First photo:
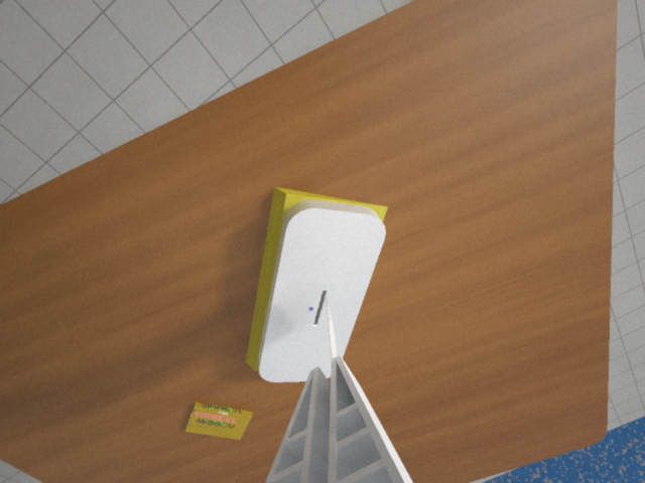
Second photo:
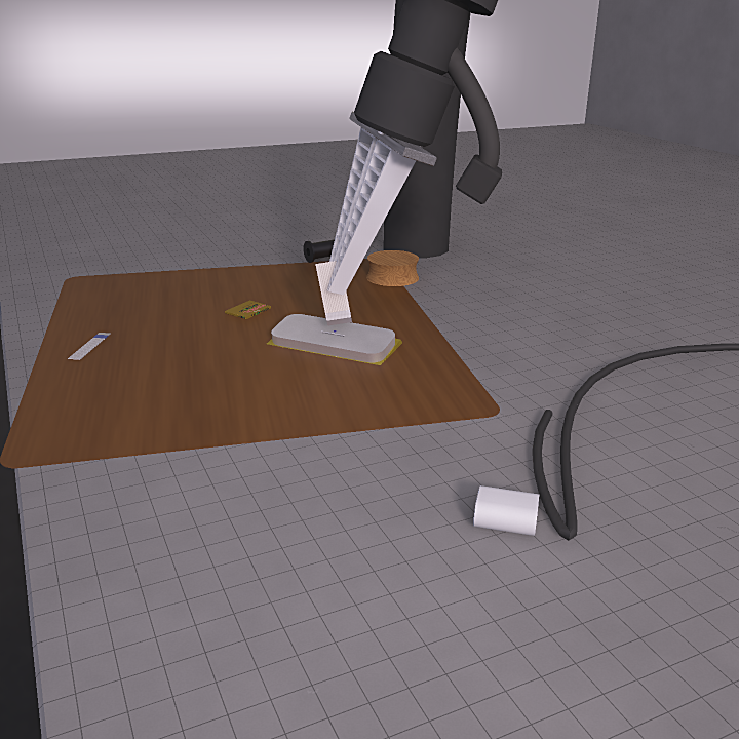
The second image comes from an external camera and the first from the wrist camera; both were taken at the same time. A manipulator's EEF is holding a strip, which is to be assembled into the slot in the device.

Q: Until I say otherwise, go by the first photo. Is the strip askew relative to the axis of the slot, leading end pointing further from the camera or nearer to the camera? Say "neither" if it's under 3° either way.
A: nearer

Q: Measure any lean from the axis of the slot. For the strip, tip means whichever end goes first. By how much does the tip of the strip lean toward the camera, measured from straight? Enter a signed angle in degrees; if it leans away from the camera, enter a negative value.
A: 7°

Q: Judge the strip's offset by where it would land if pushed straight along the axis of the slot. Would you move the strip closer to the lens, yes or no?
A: No

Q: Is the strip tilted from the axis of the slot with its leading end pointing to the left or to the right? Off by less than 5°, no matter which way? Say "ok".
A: right

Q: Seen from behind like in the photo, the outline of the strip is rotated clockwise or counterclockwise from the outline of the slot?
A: counterclockwise

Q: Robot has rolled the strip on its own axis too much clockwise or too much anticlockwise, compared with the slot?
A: anticlockwise

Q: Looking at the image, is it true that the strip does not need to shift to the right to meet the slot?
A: Yes

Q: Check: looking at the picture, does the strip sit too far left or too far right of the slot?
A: Too far right

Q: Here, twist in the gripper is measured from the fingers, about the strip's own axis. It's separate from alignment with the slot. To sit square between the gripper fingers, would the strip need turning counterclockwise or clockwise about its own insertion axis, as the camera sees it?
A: Counterclockwise

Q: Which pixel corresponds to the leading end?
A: [329, 312]

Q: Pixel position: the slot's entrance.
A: [319, 308]

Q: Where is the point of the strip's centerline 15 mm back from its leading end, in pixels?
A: [332, 346]

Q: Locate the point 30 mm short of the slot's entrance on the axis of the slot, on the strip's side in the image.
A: [336, 367]

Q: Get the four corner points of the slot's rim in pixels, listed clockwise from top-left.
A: [323, 290], [326, 291], [317, 325], [313, 325]

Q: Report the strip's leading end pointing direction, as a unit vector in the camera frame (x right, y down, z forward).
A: [-0.06, -0.63, 0.77]

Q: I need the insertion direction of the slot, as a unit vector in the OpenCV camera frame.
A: [-0.20, -0.49, 0.85]

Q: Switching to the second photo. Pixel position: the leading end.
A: [339, 323]

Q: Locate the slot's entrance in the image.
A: [332, 333]

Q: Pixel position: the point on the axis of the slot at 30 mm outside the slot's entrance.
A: [330, 298]

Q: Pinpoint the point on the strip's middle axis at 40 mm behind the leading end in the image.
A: [330, 273]

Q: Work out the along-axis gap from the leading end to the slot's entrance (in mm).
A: 10 mm

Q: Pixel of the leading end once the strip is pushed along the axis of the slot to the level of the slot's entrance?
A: [340, 335]

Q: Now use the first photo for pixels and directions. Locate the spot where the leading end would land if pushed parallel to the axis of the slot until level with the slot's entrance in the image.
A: [324, 296]

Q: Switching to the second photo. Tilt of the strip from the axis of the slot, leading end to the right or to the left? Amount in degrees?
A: right, 7°

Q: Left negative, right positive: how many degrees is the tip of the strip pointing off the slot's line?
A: 7°
